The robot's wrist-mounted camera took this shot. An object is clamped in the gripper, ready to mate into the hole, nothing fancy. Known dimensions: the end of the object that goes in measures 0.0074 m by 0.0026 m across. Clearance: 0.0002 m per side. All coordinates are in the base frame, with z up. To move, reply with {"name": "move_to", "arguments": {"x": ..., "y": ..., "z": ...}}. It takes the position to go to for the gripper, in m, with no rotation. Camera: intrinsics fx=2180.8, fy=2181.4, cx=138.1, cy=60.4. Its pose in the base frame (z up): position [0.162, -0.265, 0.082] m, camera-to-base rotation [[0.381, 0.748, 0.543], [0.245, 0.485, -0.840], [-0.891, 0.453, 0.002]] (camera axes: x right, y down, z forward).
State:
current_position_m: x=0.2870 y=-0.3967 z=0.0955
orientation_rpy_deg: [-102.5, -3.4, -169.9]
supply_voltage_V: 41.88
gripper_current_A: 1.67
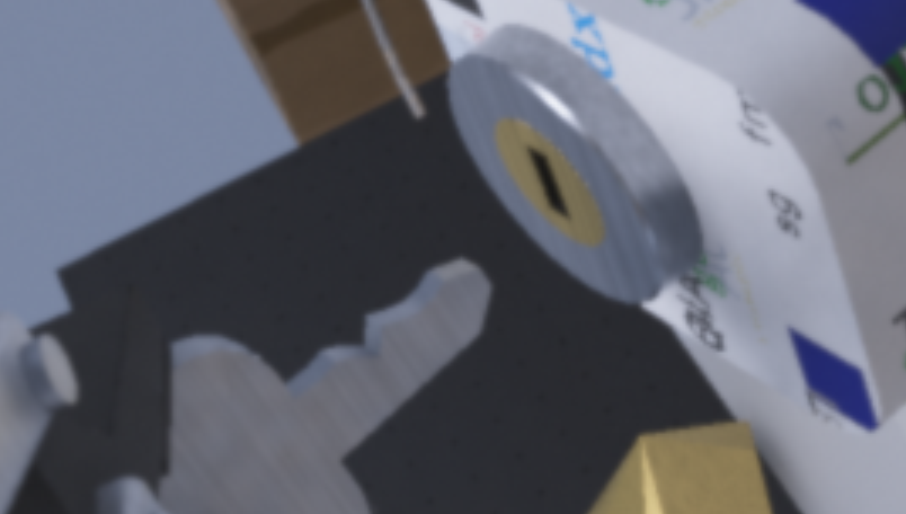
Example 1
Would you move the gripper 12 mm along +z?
{"name": "move_to", "arguments": {"x": 0.2870, "y": -0.3967, "z": 0.1075}}
